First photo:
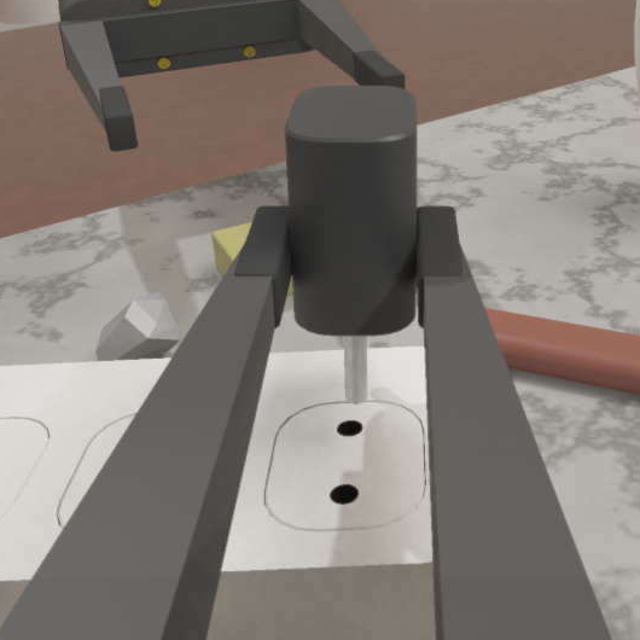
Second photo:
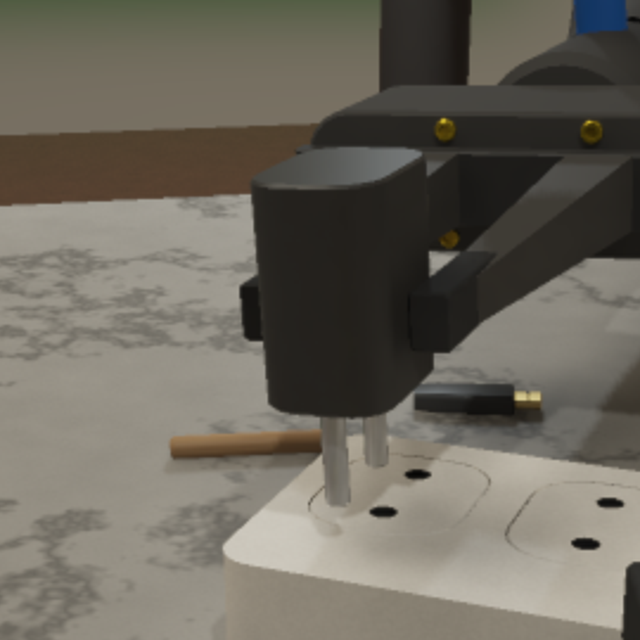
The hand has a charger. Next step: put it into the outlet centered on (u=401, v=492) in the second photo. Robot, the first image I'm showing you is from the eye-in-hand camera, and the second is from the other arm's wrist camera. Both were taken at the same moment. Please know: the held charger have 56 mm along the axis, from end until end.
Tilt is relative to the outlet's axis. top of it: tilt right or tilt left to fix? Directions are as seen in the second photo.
right
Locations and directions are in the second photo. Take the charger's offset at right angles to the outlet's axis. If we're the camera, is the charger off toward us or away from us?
toward us
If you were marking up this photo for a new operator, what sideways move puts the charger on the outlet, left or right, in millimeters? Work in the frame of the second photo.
Right, 7.8 mm
